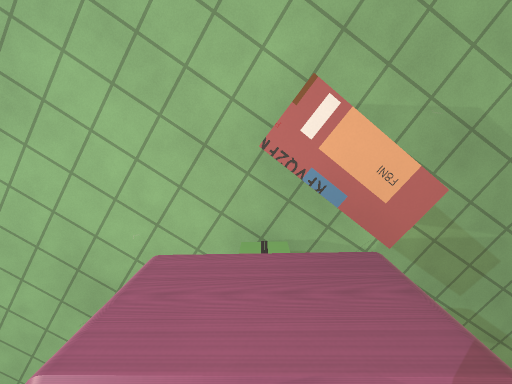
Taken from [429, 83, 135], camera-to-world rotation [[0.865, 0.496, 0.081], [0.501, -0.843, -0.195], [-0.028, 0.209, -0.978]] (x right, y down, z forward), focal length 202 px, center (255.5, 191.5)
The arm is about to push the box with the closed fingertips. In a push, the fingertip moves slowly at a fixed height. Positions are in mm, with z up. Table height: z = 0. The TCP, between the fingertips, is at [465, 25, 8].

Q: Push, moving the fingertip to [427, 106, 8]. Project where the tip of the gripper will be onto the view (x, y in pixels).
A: [278, 112]

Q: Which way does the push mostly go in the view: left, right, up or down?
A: up

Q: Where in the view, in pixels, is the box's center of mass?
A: [334, 163]

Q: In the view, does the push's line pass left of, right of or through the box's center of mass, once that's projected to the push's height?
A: Left of it

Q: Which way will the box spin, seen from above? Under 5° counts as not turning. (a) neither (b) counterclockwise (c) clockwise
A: c

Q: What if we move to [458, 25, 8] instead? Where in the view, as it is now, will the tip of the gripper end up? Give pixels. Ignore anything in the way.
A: [255, 246]

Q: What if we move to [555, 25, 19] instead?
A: [381, 323]
